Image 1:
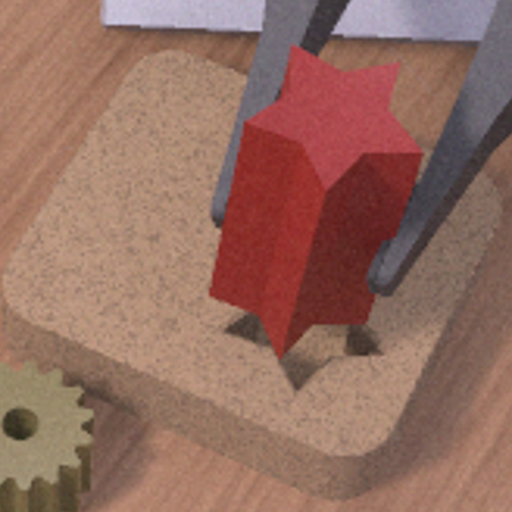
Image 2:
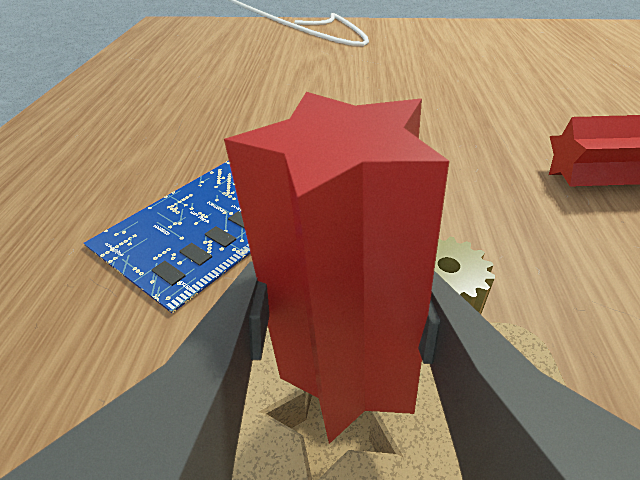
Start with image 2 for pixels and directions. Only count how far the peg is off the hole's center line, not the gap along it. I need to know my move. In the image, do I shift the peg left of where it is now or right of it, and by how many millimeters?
Left of it, 3.6 mm
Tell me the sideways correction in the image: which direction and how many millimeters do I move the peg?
Left, 3.6 mm
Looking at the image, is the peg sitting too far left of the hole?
No
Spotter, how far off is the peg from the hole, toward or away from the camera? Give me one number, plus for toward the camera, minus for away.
-2.9 mm
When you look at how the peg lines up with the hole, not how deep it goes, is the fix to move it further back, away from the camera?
No
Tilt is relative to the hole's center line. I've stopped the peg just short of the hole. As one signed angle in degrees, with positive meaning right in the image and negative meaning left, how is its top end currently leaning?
-3°
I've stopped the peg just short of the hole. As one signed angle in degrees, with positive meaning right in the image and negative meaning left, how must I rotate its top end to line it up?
3°
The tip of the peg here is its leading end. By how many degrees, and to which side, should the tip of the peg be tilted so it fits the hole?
3° to the left
